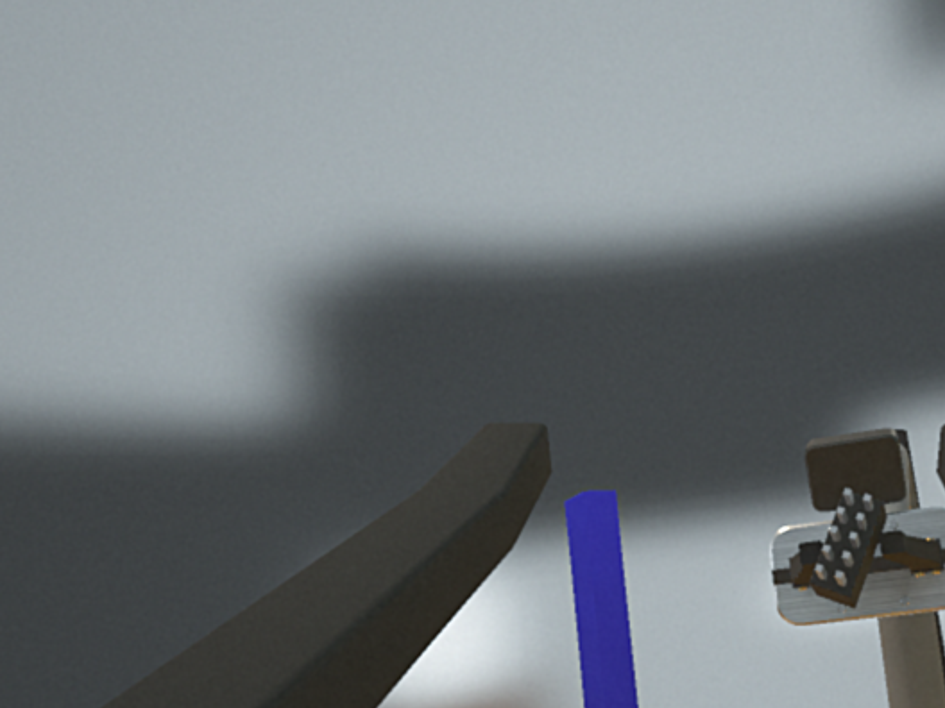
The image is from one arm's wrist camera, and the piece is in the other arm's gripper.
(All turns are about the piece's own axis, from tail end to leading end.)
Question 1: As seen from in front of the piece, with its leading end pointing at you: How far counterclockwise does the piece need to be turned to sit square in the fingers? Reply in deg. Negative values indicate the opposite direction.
26
